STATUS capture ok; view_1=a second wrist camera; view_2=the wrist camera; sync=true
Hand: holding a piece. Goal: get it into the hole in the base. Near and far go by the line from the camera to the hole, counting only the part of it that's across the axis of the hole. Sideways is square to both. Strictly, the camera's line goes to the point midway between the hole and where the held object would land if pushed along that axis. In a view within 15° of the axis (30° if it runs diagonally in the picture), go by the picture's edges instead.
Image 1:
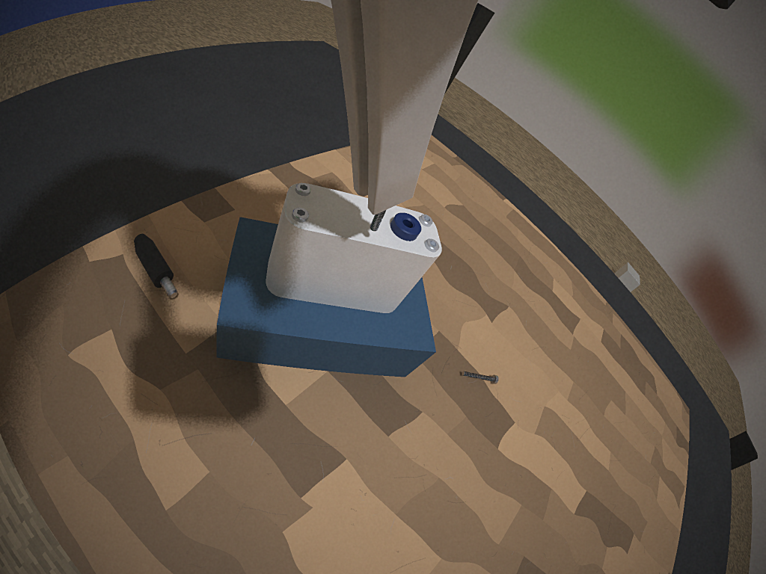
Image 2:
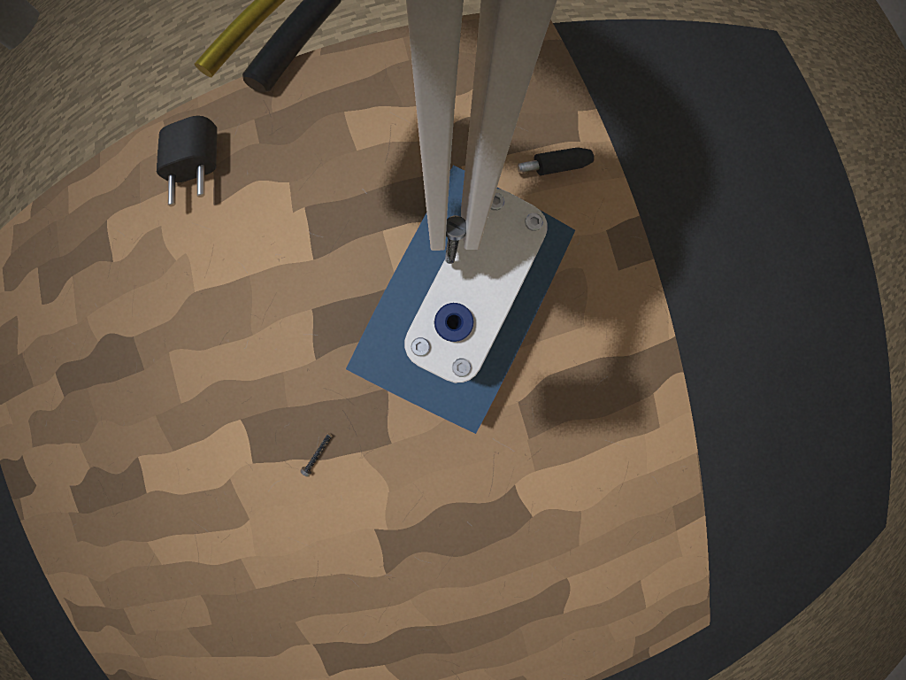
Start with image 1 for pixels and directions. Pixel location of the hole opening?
(408, 222)
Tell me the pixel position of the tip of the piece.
(373, 228)
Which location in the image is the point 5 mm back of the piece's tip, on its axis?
(377, 218)
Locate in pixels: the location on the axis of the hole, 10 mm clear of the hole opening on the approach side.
(420, 204)
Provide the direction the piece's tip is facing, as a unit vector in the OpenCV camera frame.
[-0.29, 0.51, 0.81]
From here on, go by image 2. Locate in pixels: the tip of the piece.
(449, 259)
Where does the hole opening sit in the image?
(454, 322)
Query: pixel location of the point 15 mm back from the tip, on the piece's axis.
(453, 241)
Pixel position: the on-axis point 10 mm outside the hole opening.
(457, 320)
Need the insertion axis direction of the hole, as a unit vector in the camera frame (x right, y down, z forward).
[-0.07, -0.01, 1.00]
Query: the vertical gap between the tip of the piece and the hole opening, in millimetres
1.6
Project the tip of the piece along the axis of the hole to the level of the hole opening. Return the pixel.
(449, 260)
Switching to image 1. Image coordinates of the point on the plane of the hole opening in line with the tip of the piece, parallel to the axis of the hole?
(371, 231)
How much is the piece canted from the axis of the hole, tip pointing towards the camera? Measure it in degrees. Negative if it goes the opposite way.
-6.5
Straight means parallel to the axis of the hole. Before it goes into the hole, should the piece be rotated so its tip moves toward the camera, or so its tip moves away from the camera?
It should be rotated so its tip moves toward the camera.
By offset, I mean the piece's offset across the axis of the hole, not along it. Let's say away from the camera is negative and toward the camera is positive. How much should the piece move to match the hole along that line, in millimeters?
-15.7 mm
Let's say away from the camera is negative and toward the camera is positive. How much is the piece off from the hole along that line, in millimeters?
+15.7 mm
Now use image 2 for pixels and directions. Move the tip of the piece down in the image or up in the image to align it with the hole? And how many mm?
18.4 mm down
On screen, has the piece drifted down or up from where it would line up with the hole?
Up
